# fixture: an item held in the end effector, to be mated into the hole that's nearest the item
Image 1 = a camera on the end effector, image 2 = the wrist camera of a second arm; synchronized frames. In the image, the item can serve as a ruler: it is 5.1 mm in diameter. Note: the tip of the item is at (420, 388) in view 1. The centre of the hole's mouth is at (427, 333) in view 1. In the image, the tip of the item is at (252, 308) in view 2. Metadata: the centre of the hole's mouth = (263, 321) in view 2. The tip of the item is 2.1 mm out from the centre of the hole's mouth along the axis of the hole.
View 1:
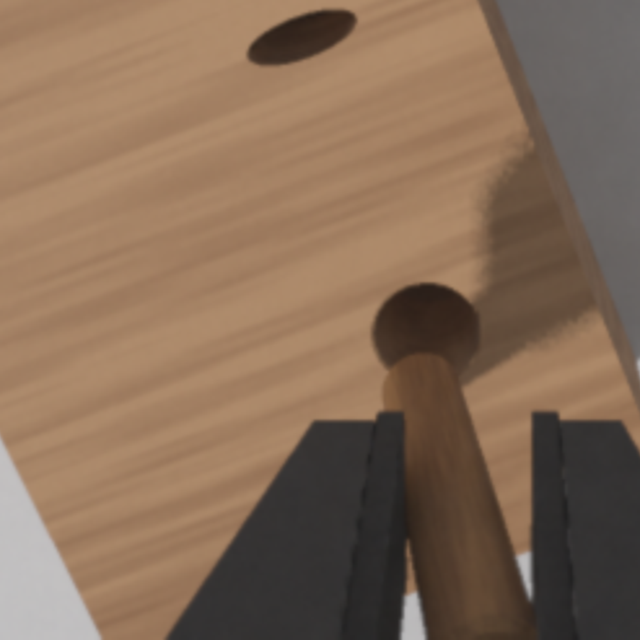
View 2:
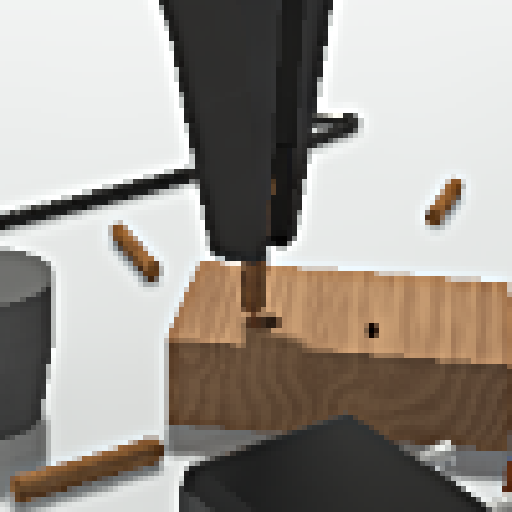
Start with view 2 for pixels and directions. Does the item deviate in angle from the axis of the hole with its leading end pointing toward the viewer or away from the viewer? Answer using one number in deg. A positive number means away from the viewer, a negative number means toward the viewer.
+10
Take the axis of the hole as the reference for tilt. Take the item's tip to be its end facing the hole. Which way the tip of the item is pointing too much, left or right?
It points too much to the left.
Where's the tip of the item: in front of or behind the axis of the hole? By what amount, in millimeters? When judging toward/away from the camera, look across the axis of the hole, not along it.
1.6 mm behind
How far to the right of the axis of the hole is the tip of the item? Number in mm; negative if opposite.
-2.2
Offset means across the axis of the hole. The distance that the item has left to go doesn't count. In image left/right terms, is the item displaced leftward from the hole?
Yes
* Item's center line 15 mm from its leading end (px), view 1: (448, 502)
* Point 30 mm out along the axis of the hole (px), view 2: (266, 179)
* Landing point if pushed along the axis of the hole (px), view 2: (252, 317)
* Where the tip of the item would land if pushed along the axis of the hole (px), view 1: (421, 371)
